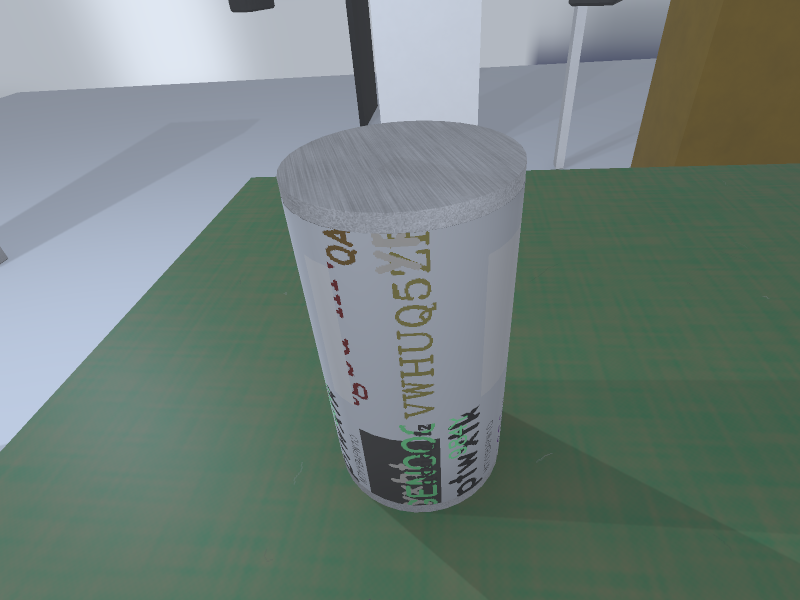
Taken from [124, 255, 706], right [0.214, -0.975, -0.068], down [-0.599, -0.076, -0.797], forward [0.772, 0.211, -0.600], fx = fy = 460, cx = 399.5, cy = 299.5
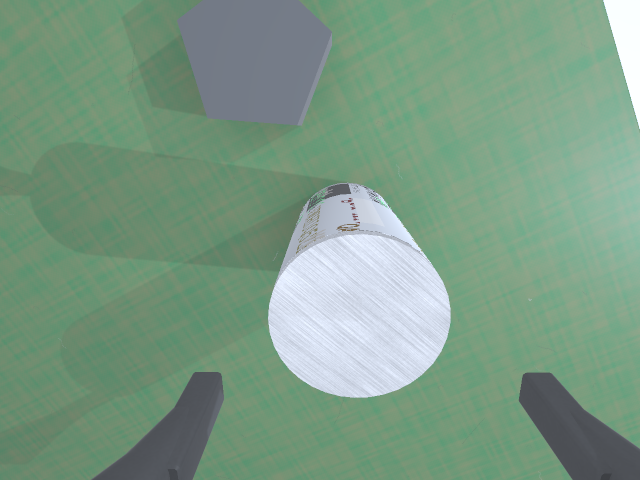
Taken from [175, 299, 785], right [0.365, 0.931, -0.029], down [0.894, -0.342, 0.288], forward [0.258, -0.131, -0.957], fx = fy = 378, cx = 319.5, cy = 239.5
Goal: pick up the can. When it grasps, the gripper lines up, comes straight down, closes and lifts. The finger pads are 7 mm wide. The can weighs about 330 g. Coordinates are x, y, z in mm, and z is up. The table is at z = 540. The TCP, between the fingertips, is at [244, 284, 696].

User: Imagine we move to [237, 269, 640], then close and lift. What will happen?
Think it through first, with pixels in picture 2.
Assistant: Open fingertips: [221, 297] and [416, 296]
Their height above the table: 100 mm
Way in: a finger hits the can at [432, 311].
Answer: A finger hits the can on the way in.
